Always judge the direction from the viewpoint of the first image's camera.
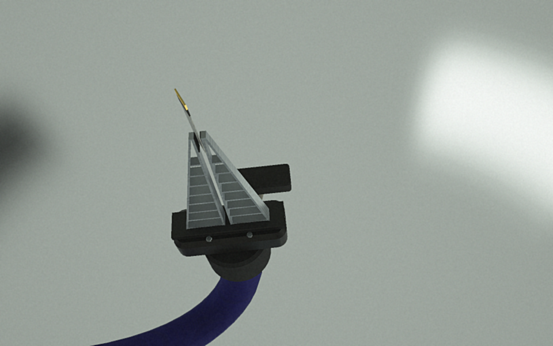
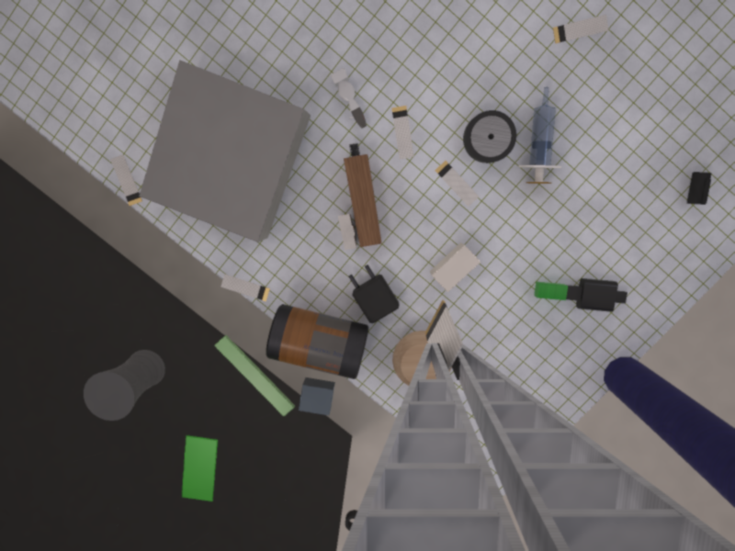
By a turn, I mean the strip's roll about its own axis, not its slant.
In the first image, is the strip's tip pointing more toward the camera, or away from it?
Toward
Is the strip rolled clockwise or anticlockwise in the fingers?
Anticlockwise
